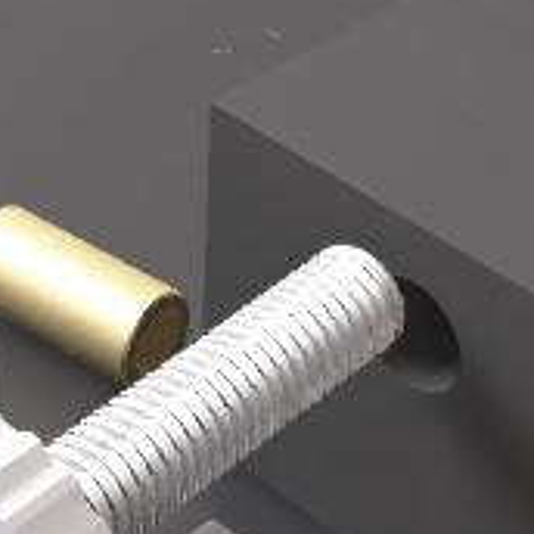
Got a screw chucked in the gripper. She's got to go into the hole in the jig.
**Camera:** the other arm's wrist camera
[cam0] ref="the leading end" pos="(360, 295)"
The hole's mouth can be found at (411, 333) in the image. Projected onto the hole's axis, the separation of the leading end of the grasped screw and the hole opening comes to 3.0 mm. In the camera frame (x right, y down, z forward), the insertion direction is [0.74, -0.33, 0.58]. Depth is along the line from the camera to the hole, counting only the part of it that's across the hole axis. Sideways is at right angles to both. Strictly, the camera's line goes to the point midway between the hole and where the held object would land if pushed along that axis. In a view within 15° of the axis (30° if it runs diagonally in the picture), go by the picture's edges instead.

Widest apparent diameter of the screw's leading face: 114 px
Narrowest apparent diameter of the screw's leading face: 76 px
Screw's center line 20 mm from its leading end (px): (238, 385)
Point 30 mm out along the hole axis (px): (203, 468)
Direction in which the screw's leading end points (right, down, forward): [0.67, -0.33, 0.67]
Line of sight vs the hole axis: 52°
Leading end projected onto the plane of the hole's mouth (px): (380, 283)
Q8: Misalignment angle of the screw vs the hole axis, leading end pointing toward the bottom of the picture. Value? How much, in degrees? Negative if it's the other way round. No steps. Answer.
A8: -3
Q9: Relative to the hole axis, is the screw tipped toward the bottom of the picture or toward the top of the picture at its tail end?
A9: Down
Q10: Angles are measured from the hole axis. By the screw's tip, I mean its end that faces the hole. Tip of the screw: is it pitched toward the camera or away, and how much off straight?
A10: Away, 5°
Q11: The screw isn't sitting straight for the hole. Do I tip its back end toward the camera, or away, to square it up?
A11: Away
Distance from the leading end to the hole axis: 6.0 mm
